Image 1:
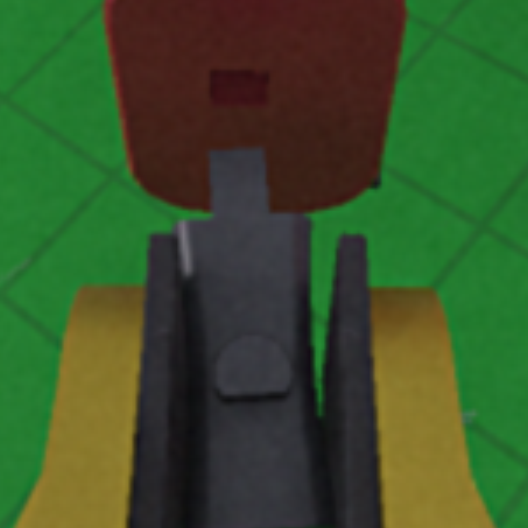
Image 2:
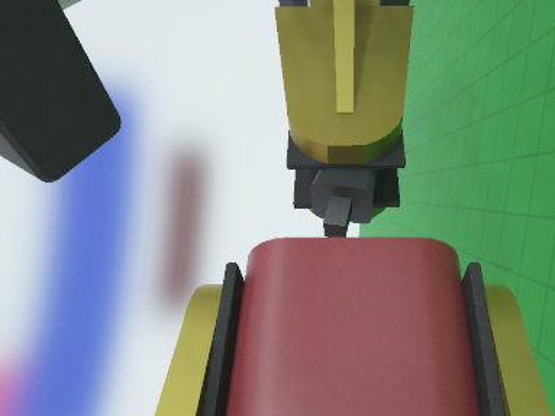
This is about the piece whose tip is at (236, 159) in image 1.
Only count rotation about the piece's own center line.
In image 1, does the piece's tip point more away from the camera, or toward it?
away
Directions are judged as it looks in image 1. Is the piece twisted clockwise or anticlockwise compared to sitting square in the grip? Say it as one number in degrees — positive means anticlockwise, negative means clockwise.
-0.4
